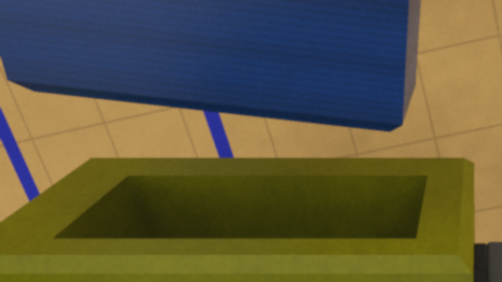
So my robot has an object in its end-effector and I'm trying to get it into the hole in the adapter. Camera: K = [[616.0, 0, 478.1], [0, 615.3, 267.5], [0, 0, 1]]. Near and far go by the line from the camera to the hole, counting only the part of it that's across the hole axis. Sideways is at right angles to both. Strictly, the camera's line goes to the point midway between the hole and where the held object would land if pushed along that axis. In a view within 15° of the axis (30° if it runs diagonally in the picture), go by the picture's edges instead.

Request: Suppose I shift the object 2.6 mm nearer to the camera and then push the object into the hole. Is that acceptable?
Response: Not yet. That move goes the wrong way. Tilt the object's tail end 6° to the left and 3° further from the camera, pivoting on its tip. Move the object 2.6 mm further from the camera. Then slide it straight in.
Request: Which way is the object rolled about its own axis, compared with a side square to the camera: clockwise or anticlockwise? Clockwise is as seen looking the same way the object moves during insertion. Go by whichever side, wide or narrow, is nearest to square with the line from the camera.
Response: clockwise
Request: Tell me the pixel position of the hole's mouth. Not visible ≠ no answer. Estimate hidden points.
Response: (257, 204)
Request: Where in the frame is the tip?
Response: (234, 95)
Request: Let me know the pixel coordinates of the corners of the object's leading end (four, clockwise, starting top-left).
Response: (34, 91), (96, 62), (402, 97), (390, 132)
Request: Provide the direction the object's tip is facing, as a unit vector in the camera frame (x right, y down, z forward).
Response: [-0.12, 0.84, 0.53]
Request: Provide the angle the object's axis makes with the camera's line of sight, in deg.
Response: 72
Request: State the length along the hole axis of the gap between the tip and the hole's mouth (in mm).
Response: 13.6
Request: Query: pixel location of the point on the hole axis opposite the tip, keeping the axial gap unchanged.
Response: (233, 88)
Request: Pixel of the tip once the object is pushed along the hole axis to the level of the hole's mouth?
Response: (259, 213)
